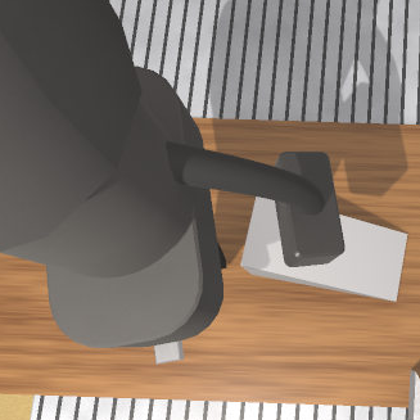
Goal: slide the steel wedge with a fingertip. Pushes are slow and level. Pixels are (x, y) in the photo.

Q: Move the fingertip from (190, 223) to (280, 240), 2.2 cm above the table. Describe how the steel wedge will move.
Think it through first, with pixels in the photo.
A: In the photo, it goes mostly right.
The center of mass is at (308, 246).
The push's line passes through the center of mass.
Pushing right, through the center of mass, slides it with almost no turn.
Answer: It slides along with almost no turn.
